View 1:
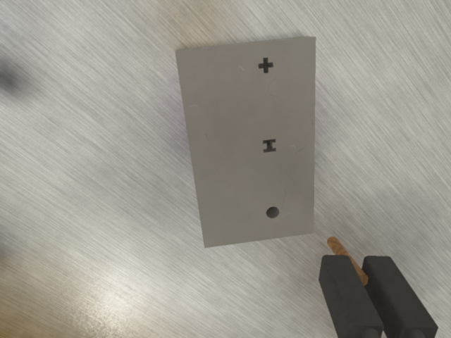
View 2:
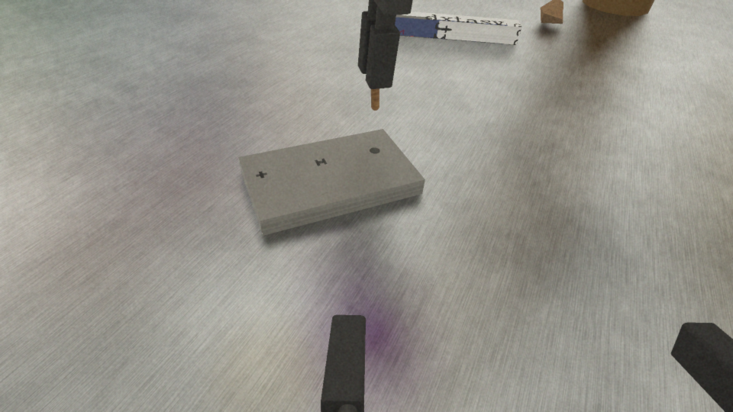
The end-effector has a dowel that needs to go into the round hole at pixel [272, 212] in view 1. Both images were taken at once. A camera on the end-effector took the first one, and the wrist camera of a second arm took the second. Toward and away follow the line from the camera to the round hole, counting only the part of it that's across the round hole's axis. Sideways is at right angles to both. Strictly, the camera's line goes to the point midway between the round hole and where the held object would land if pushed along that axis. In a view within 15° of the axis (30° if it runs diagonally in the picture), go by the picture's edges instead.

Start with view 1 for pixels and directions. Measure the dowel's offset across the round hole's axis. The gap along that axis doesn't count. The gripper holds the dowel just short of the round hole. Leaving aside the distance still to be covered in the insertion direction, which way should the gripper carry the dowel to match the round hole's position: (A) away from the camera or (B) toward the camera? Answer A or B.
B
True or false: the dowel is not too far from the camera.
False
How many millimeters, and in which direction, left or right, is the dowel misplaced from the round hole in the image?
17.0 mm, right
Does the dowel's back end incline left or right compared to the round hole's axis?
Right
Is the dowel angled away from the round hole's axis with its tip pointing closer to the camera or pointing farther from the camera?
Farther
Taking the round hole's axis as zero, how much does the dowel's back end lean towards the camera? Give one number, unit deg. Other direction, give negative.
4.1
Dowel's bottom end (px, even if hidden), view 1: x=330, y=239
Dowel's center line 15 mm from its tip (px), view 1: x=345, y=259
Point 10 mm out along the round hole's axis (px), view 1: x=277, y=224
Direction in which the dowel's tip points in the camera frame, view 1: [-0.10, -0.31, 0.95]
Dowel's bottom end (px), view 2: x=375, y=110
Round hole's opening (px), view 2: x=374, y=150
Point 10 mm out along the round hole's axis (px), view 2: x=375, y=135
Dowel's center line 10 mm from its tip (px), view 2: x=375, y=94
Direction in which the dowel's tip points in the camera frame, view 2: [0.03, 0.72, 0.70]
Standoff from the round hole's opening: 11.9 mm
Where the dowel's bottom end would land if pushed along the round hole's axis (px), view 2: x=374, y=127
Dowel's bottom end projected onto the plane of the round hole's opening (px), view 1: x=321, y=224
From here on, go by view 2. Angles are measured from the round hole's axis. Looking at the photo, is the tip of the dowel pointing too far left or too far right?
It's pointing too far right.
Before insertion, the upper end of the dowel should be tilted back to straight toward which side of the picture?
Right
